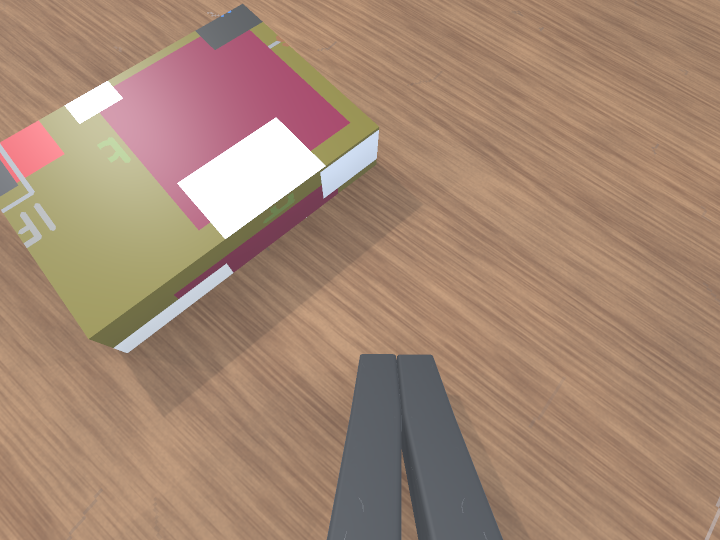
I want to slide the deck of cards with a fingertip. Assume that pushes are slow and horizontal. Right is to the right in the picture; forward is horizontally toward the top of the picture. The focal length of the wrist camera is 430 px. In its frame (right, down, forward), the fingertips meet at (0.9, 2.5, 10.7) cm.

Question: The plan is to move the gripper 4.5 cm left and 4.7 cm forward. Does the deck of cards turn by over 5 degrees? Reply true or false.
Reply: false

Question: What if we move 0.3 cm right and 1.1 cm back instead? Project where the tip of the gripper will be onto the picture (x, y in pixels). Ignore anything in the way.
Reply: (409, 415)
